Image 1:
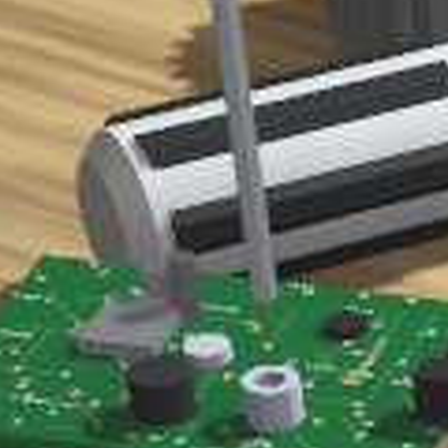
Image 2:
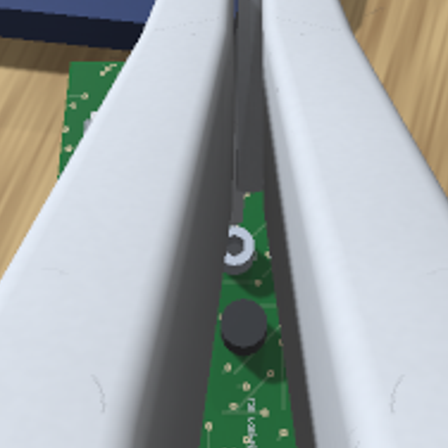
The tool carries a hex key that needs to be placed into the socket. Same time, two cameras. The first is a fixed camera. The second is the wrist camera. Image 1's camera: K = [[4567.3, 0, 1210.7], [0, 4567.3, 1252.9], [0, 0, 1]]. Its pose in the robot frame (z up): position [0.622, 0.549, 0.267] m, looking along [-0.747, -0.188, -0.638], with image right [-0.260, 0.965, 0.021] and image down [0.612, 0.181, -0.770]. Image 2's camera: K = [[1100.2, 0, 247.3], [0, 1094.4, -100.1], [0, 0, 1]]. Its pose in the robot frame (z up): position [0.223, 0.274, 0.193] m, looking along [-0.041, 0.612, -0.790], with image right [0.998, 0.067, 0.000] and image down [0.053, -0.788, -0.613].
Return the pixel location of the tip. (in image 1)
(265, 296)
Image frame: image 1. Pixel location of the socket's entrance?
(270, 379)
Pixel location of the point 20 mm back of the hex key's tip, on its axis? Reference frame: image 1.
(242, 128)
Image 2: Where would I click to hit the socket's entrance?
(234, 245)
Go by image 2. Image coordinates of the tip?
(234, 217)
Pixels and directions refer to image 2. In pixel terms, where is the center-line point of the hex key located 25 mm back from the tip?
(239, 147)
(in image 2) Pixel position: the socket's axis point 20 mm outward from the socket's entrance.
(232, 195)
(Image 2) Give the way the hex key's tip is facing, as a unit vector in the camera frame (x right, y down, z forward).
[-0.04, 0.61, 0.79]
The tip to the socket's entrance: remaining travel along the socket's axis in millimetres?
10.1 mm
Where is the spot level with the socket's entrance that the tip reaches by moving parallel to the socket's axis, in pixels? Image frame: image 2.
(234, 241)
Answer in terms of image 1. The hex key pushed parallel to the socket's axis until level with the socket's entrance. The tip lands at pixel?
(275, 380)
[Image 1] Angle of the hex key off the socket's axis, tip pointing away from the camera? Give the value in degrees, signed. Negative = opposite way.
+2
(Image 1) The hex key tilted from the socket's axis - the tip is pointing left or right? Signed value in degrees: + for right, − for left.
+1
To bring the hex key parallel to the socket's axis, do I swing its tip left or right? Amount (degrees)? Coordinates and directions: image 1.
Left, 1 degree
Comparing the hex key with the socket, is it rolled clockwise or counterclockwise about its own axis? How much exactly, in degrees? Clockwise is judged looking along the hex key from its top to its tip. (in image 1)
Can't tell exactly from this view: somewhere between 4 degrees clockwise and 27 degrees counterclockwise. A closer look or another angle would help.
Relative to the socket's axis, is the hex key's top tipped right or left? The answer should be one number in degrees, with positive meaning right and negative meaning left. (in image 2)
+2
